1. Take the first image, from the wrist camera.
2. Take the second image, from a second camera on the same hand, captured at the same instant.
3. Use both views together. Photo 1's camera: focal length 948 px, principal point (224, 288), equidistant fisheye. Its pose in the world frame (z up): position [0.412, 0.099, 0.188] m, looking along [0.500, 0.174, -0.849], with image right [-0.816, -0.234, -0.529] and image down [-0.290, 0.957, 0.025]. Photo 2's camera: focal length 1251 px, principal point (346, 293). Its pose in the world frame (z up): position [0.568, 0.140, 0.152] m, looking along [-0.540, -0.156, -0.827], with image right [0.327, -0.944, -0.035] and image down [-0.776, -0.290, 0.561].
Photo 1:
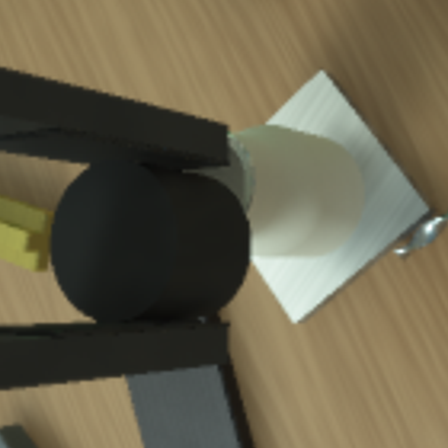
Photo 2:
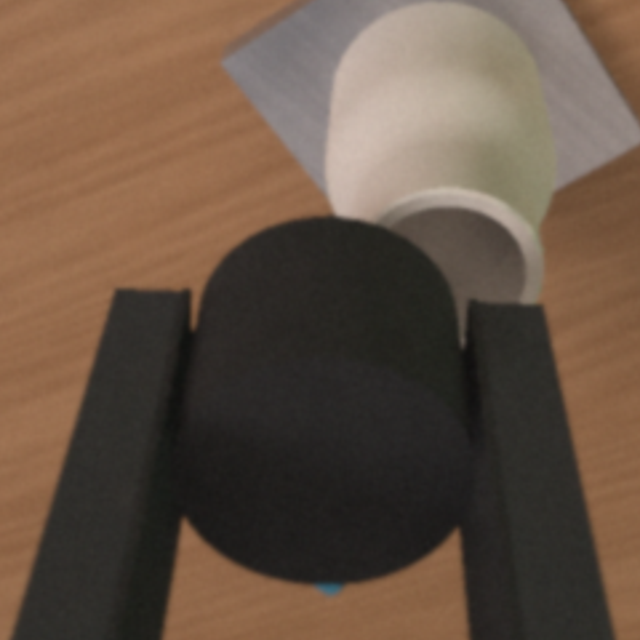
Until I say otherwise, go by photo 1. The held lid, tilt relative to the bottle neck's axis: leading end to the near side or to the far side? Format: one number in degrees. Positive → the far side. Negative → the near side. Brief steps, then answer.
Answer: Leading end at (189, 246)
20 mm back along its center line: (116, 241)
If it were straight, that would be at (117, 245)
The difference has a component of 0.5 px to the far side
At about 5.08 px/mm, that's 0.5 / 5.08 = 0.1 mm
Its tail end leans asin(0.1 / 20) = 0° that way
Answer: 0

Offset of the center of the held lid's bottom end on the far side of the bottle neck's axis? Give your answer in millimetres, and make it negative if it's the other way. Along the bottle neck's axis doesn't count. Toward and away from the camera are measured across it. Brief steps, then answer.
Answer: Photo 1: leading end at (189, 246), bottle neck at (206, 183)
Photo 2: leading end at (327, 326), bottle neck at (446, 275)
Let g be the gap along the axis, d the offset away from photo 1's camera, and s the offset downward in photo 1
s ≈ 11.3 mm
In photo 1 it looks 1.5 mm out along the axis: 0.55 g + 0.83 d - 0.05 s = 1.5
In photo 2 it looks 4.2 mm out along the axis: 0.55 g - 0.81 d - 0.19 s = 4.2
Solving: g = 7.7 mm, d = -2.6 mm
Answer: -2.6

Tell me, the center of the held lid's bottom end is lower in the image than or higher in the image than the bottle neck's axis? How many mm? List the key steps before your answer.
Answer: Leading end at (189, 246), bottle neck at (206, 183)
Gap along the axis ≈ 7.8 mm
Pushed straight on, it lands at (214, 247)
Its miss has a component of 63.2 px toward the bottom of the picture
Scale that way ≈ 5.58 px/mm
Offset = 63.2 / 5.58 = 11.3 mm
Answer: 11.3 mm lower

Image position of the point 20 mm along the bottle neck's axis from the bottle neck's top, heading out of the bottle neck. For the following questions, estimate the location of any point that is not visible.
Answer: (139, 175)

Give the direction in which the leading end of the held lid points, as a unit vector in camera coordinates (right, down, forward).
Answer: [0.53, 0.01, 0.85]

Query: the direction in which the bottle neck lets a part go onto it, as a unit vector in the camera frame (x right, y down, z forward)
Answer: [0.53, -0.02, 0.85]

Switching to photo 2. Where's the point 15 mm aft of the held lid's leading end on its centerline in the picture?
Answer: (325, 427)

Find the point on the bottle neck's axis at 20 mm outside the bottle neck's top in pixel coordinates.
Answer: (453, 400)

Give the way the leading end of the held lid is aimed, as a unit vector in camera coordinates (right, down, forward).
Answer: [0.00, -0.56, 0.83]

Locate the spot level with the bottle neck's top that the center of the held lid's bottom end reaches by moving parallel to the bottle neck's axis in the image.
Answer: (331, 281)
